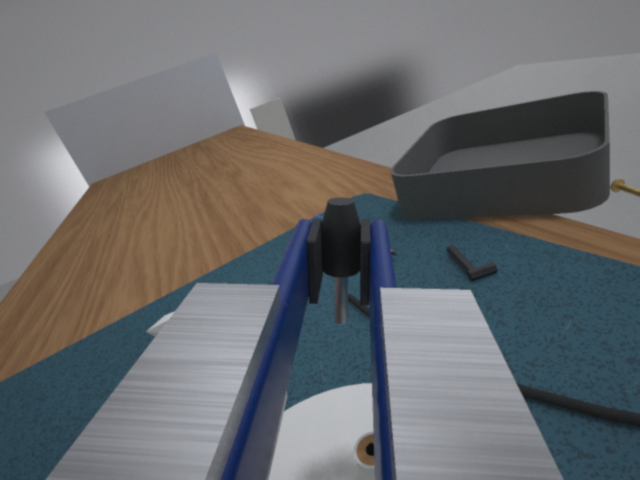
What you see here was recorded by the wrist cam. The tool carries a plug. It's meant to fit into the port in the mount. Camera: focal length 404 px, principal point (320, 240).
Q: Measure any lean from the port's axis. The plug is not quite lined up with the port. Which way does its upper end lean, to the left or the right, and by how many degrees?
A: To the right, 17°
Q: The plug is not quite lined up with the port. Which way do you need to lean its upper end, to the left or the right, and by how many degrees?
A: To the left, 17°
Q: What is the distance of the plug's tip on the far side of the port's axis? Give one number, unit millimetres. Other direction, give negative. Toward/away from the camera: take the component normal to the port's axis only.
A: 16.3
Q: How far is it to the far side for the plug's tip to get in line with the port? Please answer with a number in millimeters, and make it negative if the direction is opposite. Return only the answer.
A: -16.3
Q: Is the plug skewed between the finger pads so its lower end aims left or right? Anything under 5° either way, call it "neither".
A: neither
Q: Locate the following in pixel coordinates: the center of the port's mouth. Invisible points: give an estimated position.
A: (372, 449)
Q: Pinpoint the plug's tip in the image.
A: (341, 321)
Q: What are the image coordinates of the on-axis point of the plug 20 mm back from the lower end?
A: (341, 262)
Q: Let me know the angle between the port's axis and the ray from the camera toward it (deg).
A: 37°
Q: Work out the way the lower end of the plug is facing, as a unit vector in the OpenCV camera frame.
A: [0.02, 0.92, 0.39]
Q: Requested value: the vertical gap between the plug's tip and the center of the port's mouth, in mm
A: 35.8 mm
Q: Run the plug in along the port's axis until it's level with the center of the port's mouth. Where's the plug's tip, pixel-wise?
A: (371, 403)
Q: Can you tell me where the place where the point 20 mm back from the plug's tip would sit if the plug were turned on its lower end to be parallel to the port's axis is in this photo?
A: (320, 267)
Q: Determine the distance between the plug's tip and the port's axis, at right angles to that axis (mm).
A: 17.0 mm
